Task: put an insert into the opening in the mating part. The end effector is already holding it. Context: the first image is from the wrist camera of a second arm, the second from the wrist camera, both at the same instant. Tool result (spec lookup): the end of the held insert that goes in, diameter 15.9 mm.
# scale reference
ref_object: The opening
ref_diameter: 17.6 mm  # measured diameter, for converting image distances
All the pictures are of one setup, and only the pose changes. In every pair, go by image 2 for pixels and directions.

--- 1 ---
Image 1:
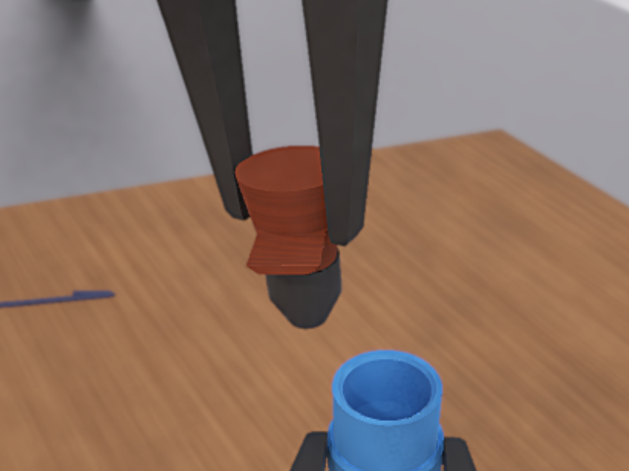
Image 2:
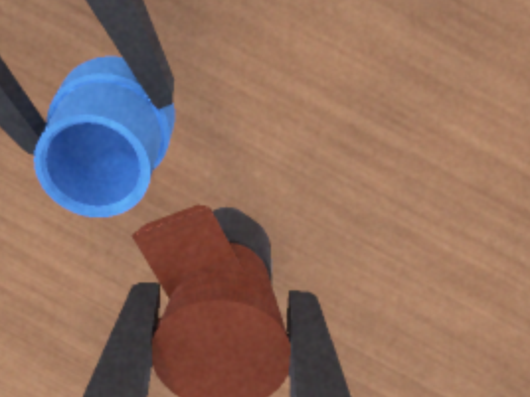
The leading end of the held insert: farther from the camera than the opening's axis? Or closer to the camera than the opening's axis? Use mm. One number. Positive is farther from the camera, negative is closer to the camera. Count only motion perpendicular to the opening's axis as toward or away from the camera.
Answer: 4.3
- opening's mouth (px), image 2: (91,167)

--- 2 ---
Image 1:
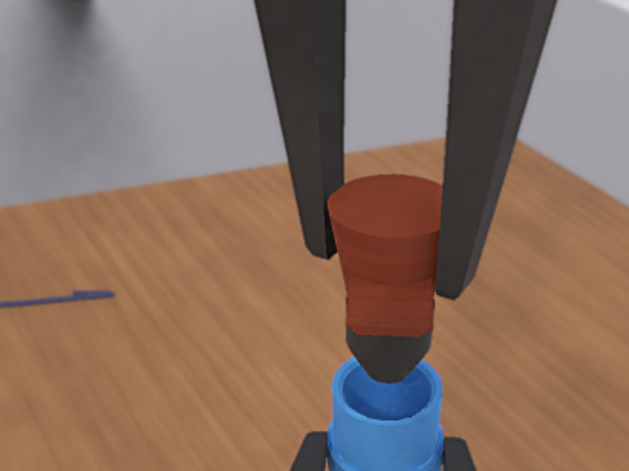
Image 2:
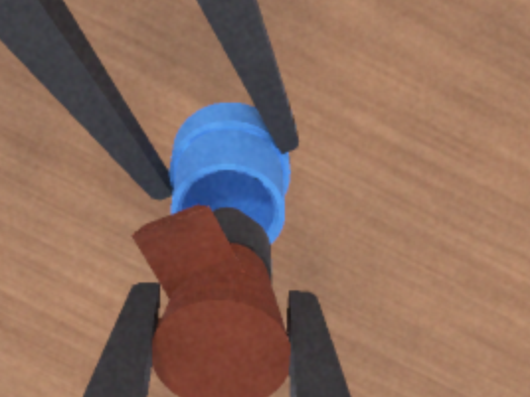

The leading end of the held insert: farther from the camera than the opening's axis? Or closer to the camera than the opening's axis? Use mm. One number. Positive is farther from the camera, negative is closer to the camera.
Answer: 0.0
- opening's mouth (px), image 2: (227,213)

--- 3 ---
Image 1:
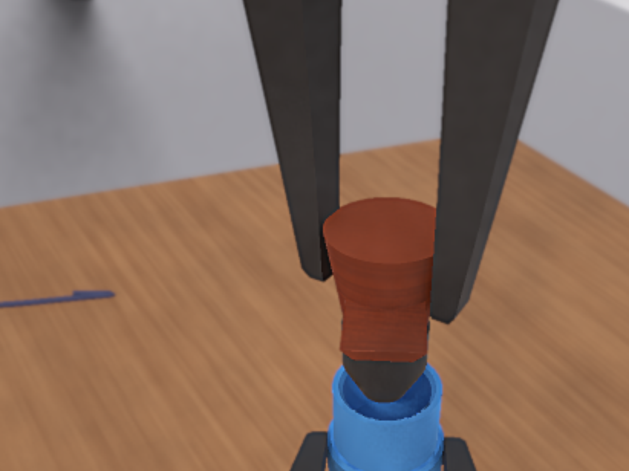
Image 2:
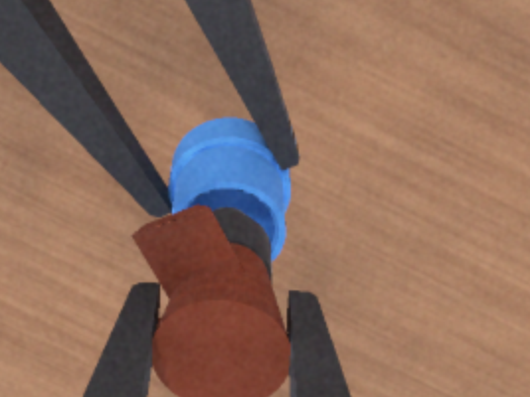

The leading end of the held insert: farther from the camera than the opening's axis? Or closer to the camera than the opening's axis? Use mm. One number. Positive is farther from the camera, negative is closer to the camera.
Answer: -1.7
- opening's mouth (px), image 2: (227,231)

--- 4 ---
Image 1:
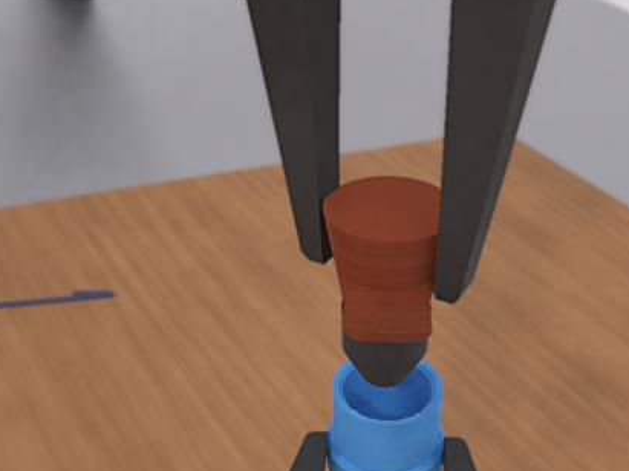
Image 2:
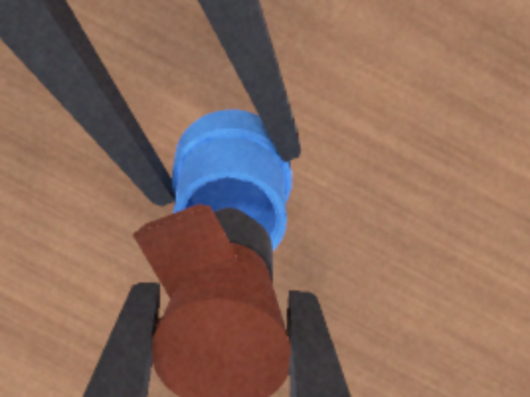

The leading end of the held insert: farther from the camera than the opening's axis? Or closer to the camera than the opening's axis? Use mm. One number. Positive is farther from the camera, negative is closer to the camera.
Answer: -1.7
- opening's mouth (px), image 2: (229,220)
